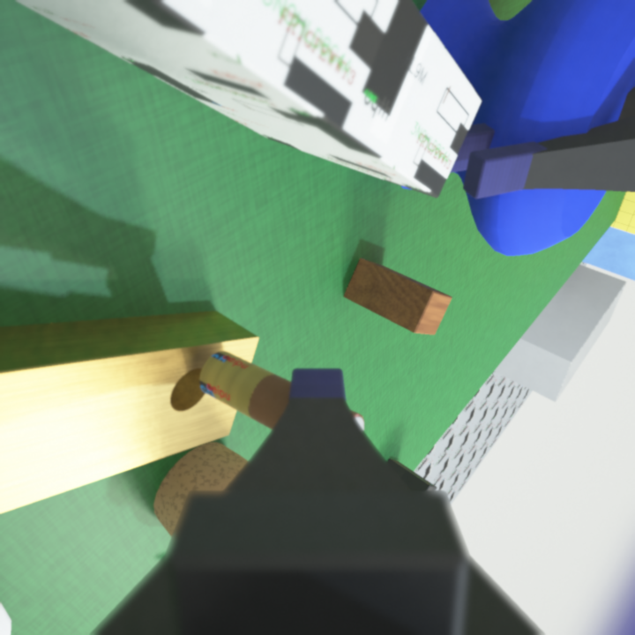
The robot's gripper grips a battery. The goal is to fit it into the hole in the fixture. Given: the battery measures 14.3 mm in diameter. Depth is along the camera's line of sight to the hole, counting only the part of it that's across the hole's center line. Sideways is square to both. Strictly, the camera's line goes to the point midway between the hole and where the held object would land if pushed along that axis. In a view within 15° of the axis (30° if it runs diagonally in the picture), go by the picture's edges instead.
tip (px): (216, 372)
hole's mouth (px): (190, 389)
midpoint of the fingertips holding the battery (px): (317, 421)
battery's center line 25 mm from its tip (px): (277, 403)
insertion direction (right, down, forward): [-0.76, -0.42, 0.50]
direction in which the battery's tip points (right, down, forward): [-0.79, -0.30, 0.54]
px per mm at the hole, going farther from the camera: 2.0
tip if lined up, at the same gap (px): (198, 395)
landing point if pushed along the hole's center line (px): (208, 366)
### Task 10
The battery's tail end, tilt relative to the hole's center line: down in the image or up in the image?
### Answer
up
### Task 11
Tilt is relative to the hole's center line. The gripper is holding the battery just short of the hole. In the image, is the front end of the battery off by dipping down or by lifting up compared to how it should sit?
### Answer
down
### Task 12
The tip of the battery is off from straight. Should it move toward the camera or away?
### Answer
toward
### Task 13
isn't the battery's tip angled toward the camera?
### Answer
no
